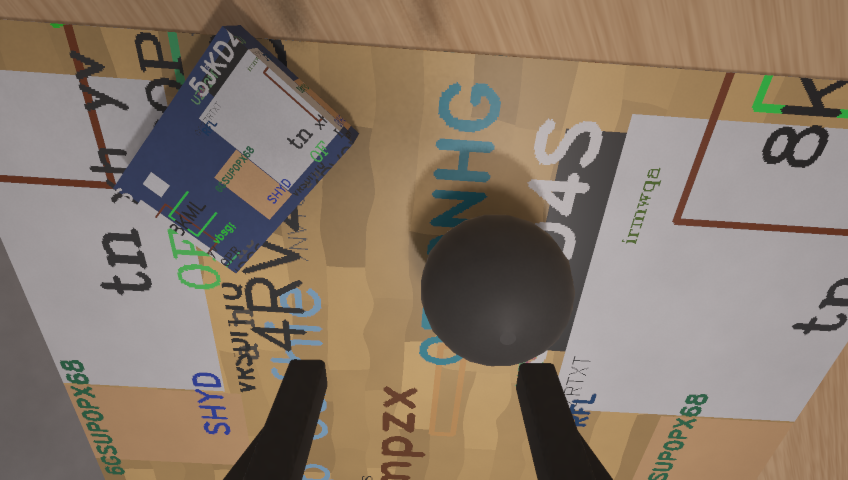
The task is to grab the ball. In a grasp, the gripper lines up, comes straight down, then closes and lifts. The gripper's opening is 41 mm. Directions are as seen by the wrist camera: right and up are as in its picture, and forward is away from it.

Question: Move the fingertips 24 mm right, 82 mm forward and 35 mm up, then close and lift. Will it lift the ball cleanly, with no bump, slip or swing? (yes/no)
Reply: no
